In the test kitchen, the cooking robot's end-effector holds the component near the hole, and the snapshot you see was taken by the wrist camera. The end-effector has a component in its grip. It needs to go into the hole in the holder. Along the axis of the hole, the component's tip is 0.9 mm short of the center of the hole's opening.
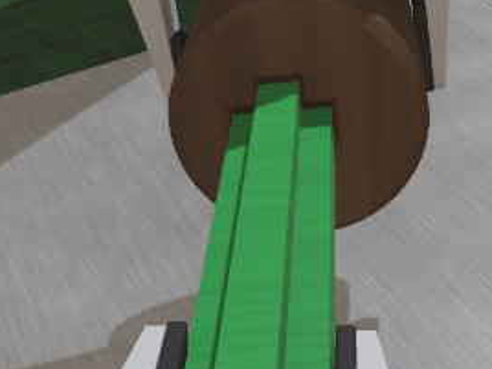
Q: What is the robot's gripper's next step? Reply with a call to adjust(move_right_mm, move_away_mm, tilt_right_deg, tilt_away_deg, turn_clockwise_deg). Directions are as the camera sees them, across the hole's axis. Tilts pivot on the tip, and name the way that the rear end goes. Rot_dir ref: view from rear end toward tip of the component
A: adjust(0.0, -0.1, 0, 0, 0)
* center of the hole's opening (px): (284, 126)
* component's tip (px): (284, 128)
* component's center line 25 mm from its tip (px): (278, 193)
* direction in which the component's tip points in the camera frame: [-0.03, -0.51, 0.86]
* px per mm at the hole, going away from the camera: 5.0
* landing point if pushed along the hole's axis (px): (284, 126)
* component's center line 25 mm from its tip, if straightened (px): (277, 193)
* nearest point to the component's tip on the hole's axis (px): (284, 128)
